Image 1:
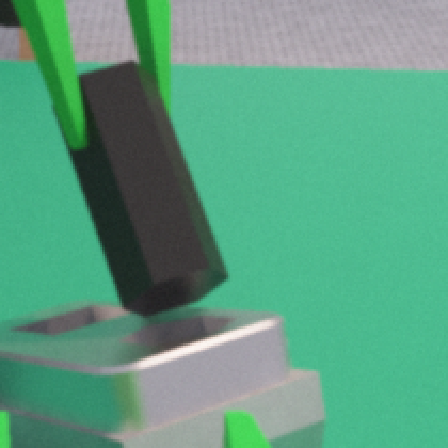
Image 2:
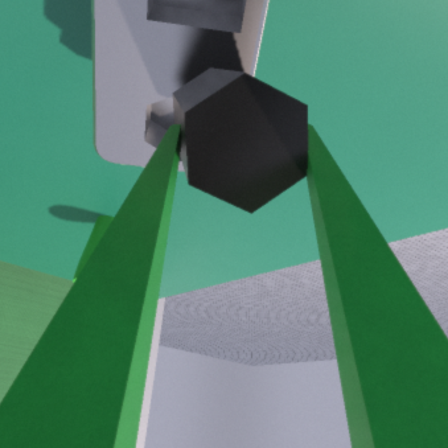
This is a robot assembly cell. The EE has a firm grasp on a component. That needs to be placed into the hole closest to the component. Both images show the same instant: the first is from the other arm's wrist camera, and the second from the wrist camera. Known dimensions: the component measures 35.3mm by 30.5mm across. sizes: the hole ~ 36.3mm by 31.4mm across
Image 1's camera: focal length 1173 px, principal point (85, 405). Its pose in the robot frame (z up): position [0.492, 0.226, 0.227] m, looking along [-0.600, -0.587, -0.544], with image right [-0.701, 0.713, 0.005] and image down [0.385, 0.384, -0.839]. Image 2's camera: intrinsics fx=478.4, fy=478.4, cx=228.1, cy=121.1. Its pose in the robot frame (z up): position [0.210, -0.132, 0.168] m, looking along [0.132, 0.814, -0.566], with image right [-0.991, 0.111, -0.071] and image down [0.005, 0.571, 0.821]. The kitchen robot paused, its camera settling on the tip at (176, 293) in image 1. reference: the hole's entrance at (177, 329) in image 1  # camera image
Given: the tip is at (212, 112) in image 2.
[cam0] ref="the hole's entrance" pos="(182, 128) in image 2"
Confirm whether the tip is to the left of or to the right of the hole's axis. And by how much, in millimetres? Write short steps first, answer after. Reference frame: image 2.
Tip at (212, 112), hole at (182, 128)
Gap along the axis ≈ 7.8 mm
Pushed straight in, it lands at (213, 102)
Its miss has a component of 27.3 px to the right
Scale that way ≈ 2.41 px/mm
Offset = 27.3 / 2.41 = 11.3 mm
Answer: 11.3 mm right

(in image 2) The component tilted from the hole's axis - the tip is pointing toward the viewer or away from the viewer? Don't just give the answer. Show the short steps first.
Tip at (212, 112)
50 mm back along its center line: (233, 131)
If it were straight, that would be at (205, 199)
The difference has a component of 59.7 px toward the viewer
At about 2.63 px/mm, that's 59.7 / 2.63 = 22.7 mm
Its back end leans asin(22.7 / 50) = 27° that way, so its tip points away from the viewer
Answer: Away

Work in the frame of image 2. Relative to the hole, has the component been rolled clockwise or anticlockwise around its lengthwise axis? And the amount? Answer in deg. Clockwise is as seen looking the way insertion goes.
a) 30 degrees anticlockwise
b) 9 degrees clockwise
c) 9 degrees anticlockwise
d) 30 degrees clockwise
c

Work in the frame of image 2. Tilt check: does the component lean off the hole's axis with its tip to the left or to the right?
Left

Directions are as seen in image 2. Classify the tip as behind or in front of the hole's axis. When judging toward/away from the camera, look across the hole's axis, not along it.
In front

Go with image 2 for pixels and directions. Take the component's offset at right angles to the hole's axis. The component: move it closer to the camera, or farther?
Farther
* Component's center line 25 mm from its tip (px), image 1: (150, 222)
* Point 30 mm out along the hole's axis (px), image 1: (159, 229)
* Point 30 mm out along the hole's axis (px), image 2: (174, 173)
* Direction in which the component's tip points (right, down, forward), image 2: [-0.15, -0.12, 0.98]
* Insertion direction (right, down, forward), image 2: [0.02, -0.55, 0.84]
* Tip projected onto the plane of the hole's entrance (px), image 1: (180, 317)
